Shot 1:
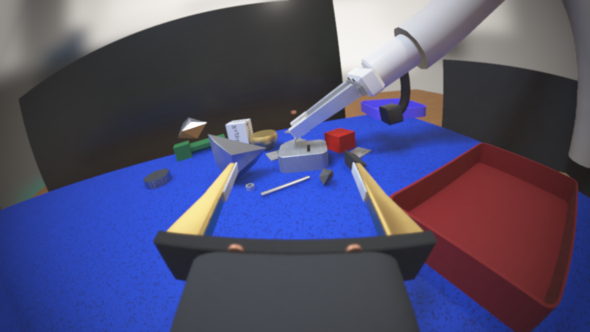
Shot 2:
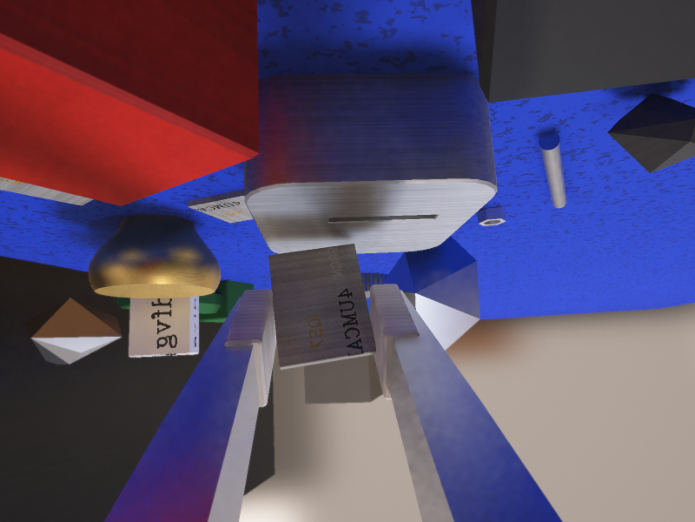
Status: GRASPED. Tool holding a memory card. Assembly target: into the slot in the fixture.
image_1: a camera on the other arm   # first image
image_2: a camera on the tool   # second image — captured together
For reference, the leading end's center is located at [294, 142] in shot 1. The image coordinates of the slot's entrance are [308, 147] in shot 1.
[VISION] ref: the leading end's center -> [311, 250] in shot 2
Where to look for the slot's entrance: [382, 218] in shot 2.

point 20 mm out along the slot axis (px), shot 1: [306, 133]
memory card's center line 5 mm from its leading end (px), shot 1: [295, 139]
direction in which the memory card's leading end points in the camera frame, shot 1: [-0.20, 0.83, 0.52]
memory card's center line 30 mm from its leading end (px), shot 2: [327, 352]
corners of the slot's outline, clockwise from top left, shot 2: [328, 218], [438, 214], [433, 219], [328, 223]
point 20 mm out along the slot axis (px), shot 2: [388, 301]
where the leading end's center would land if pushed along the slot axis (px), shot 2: [311, 240]
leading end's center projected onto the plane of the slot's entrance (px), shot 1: [294, 144]
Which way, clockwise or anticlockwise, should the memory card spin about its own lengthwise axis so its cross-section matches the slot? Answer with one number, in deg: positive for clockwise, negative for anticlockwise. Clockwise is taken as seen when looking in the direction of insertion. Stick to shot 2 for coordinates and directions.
0
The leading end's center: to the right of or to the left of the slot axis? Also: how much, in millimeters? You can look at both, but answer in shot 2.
left, 18.7 mm
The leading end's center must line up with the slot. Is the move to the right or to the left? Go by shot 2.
right
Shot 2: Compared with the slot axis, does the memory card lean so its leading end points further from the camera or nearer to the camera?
further
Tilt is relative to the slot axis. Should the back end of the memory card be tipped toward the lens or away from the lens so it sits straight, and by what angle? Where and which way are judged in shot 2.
Away from the lens, 19°
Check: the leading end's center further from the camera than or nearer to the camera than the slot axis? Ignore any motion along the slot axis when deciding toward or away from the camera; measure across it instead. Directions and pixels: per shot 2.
further
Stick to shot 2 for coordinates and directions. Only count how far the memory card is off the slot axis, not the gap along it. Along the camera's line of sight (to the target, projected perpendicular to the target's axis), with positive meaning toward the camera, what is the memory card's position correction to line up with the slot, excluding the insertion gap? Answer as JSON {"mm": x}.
{"mm": 18.3}
